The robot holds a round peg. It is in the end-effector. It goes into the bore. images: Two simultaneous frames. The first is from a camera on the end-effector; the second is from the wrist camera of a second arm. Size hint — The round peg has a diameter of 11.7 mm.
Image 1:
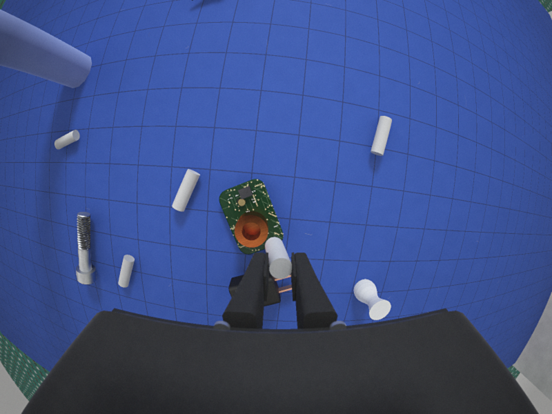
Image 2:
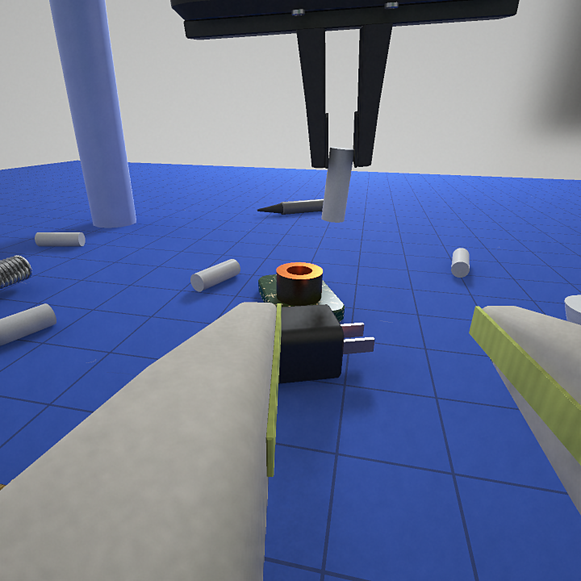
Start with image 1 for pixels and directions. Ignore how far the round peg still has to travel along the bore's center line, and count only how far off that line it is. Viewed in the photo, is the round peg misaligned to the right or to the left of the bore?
Right
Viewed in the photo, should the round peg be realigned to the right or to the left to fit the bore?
Left
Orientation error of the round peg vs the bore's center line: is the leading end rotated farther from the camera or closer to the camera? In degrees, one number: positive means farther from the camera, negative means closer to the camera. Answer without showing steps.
0
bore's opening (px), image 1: (251, 231)
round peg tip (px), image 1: (274, 245)
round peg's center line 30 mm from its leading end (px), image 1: (279, 265)
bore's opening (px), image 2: (299, 270)
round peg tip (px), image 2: (332, 219)
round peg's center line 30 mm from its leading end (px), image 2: (341, 157)
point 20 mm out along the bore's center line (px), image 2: (300, 235)
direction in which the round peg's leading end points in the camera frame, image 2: [-0.08, 0.90, 0.42]
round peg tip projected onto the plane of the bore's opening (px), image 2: (329, 272)
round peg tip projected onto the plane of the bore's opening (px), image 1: (272, 233)
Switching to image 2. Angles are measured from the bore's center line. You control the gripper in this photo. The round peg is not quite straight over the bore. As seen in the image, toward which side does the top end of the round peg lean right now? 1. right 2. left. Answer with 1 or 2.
1
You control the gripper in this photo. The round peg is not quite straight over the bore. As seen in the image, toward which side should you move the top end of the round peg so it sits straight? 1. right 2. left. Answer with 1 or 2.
2
